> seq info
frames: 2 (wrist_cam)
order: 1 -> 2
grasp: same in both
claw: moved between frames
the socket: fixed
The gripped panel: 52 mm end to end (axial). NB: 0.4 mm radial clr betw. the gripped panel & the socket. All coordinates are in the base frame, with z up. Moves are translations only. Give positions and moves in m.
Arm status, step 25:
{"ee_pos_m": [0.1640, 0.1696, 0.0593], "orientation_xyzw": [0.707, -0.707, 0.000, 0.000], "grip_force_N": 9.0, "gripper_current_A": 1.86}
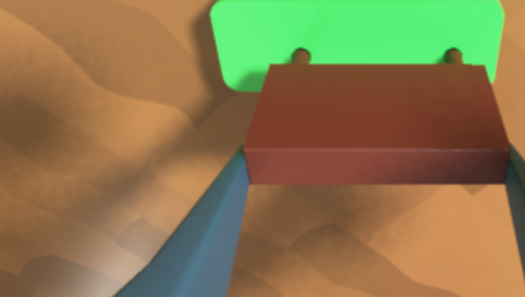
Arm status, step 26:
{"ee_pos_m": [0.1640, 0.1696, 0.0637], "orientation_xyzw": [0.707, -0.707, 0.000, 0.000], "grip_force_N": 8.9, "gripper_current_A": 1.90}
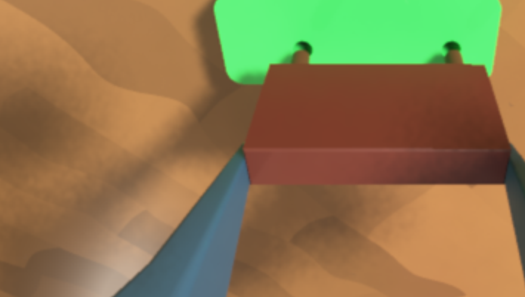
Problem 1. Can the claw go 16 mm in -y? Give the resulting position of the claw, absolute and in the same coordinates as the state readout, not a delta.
[0.1640, 0.1536, 0.0637]

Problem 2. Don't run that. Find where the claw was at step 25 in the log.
[0.1640, 0.1696, 0.0593]
